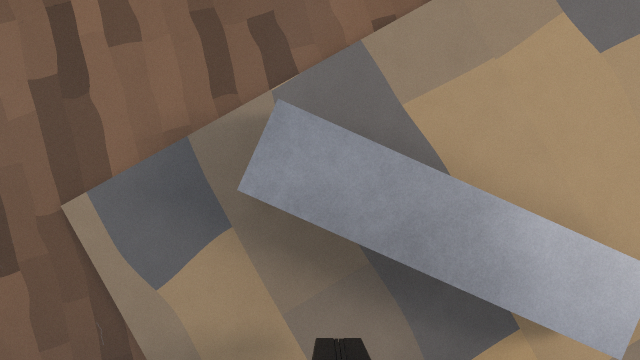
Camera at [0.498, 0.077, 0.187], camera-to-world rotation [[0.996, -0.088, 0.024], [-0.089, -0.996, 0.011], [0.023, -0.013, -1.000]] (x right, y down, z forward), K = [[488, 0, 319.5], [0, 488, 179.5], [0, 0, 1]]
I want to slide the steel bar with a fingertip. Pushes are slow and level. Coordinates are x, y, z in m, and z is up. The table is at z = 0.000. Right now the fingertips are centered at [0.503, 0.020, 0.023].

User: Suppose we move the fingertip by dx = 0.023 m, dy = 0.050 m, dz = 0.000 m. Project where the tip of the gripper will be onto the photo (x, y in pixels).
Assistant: [392, 199]

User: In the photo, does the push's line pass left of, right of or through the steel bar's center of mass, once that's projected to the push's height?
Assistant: Left of it

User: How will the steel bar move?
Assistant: It slides, and turns clockwise by about 20° (seen from above).

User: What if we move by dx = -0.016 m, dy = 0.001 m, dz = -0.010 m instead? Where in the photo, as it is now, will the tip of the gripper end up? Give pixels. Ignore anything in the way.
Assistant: [291, 344]
